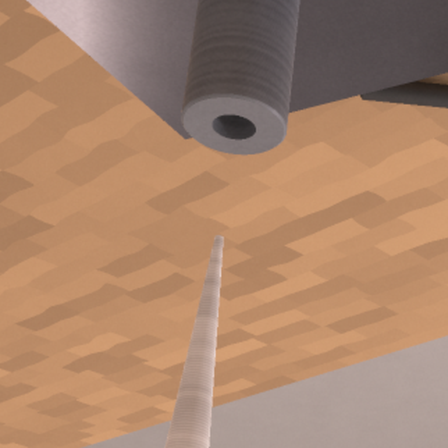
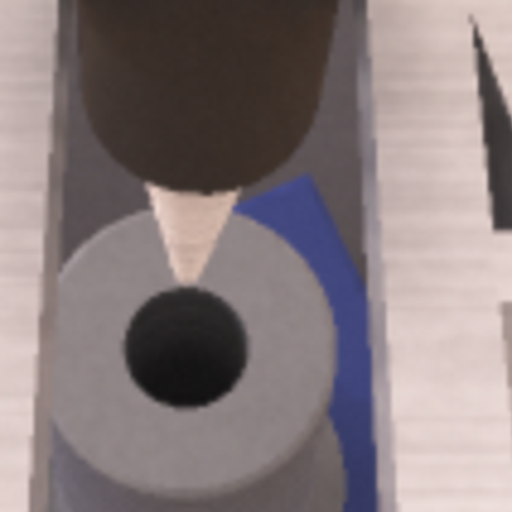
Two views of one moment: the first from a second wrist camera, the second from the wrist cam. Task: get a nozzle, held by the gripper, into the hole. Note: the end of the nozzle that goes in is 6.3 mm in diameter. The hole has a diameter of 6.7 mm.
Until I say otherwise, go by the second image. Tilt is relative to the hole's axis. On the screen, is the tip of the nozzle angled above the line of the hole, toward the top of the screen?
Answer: Yes
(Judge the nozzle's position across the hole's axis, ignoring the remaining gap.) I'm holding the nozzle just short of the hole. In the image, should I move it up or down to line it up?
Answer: up
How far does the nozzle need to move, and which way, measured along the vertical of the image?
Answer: 1 mm toward the top
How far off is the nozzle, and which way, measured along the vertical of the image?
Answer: 1 mm toward the bottom
